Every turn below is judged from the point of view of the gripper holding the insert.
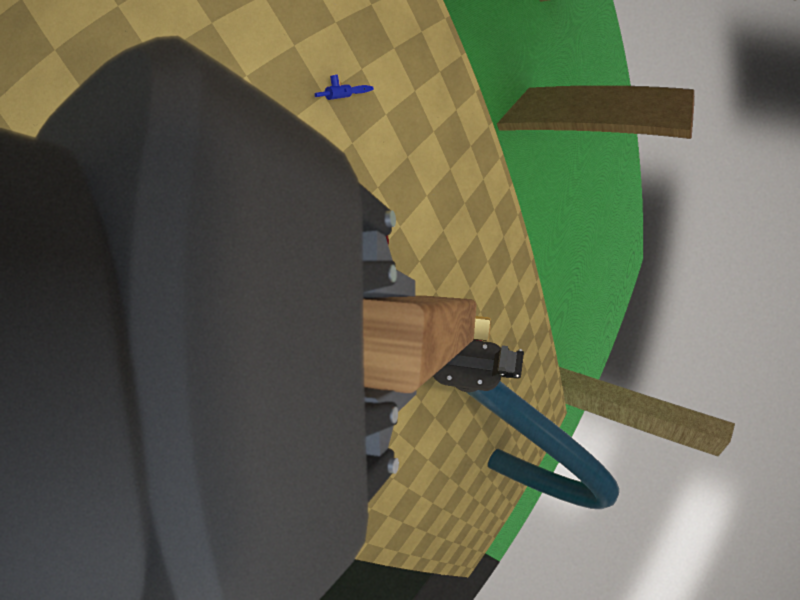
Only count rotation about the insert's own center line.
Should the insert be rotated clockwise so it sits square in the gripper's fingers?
No
